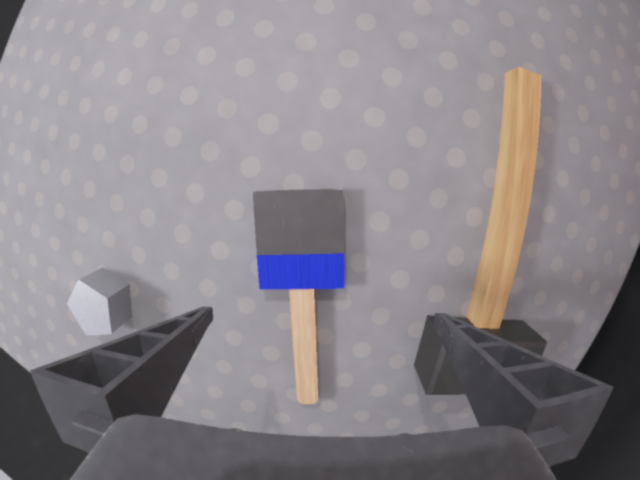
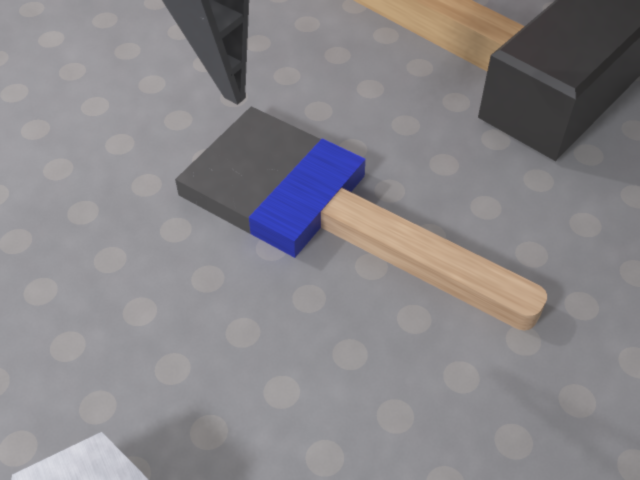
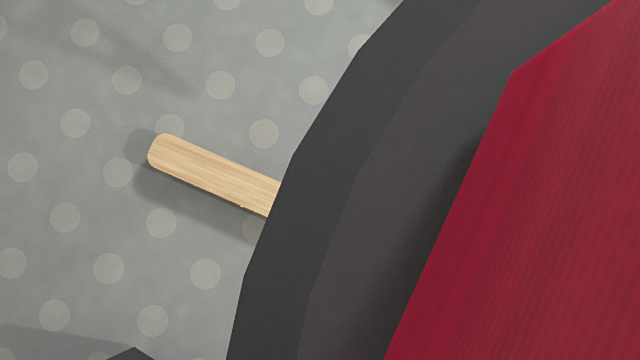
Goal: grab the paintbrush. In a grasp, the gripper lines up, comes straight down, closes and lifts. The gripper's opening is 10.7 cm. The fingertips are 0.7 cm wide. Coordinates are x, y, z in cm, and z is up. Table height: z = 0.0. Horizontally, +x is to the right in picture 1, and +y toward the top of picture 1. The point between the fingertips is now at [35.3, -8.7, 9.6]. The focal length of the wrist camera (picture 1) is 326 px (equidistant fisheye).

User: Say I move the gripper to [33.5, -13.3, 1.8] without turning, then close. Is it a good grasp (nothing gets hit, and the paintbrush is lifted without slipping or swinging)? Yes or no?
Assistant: No

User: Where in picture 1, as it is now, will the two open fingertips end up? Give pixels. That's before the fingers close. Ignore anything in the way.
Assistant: [231, 323] and [373, 329]

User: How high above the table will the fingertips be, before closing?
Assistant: 1.8 cm
